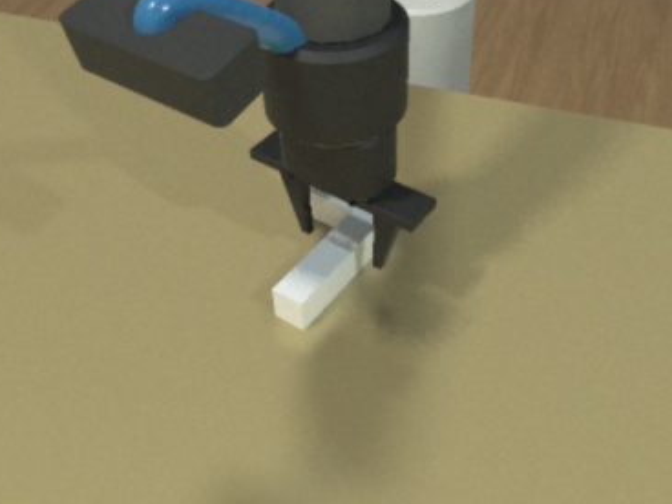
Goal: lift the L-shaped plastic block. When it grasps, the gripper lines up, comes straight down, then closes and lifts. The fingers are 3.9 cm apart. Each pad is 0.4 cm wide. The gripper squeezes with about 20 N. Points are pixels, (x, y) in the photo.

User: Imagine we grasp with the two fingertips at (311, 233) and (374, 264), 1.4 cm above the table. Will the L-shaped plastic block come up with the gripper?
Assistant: Yes.
